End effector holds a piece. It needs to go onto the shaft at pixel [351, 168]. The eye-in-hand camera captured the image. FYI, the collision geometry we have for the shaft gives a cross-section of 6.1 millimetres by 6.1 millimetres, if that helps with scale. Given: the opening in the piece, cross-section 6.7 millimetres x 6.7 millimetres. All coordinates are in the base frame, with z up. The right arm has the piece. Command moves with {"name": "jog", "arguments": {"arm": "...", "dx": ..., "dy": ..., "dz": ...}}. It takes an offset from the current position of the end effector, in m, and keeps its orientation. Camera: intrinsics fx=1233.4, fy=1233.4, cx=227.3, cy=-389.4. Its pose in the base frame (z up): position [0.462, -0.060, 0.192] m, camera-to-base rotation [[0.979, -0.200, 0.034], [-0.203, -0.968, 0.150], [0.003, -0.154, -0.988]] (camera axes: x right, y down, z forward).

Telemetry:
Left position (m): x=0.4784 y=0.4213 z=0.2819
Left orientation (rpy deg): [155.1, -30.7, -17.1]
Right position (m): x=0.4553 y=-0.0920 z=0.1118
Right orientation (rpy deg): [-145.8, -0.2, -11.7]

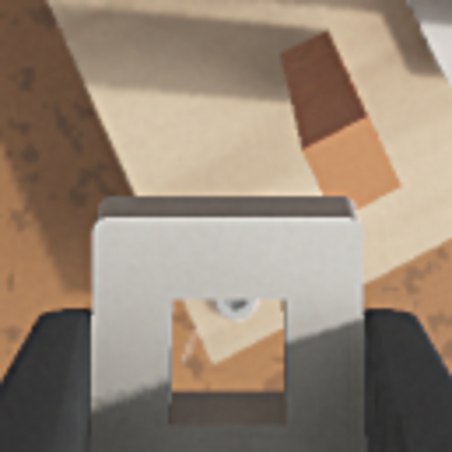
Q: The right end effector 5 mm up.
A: {"name": "jog", "arguments": {"arm": "right", "dx": 0.0000, "dy": 0.0000, "dz": 0.0050}}
